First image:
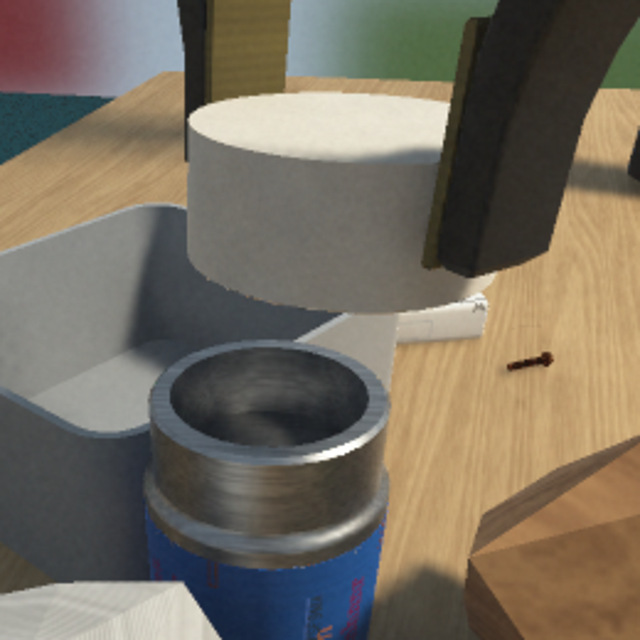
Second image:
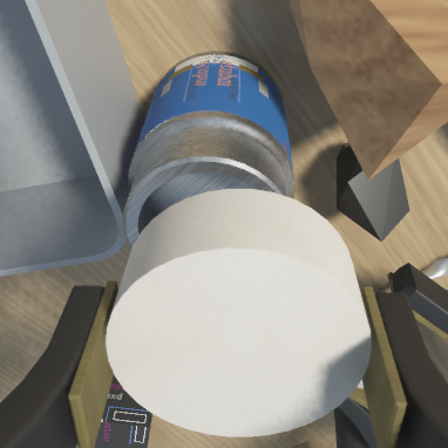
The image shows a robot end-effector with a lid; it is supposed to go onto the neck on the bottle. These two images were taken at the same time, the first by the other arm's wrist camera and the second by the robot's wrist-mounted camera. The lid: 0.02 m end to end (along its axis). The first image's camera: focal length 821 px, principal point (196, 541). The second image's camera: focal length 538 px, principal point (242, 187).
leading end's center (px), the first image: (338, 255)
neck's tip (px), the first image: (268, 392)
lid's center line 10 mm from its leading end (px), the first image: (346, 190)
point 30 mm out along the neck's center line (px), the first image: (274, 232)
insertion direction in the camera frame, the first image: [0.03, 0.77, 0.64]
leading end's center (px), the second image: (240, 285)
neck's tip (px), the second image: (207, 231)
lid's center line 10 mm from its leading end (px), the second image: (239, 317)
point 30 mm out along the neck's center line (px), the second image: (199, 315)
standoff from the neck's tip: 27.2 mm
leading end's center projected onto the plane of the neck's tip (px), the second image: (240, 211)
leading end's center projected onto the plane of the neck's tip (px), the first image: (326, 400)
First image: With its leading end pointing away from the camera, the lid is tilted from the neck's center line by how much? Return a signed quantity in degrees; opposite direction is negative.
-2
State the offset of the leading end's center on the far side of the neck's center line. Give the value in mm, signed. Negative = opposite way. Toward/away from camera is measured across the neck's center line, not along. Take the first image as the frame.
-2.2
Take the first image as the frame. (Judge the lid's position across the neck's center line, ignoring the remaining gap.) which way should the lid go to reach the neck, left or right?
left
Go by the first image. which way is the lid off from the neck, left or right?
right
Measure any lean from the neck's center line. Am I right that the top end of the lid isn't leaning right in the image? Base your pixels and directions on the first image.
No
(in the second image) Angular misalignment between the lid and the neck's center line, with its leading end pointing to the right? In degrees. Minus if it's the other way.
1
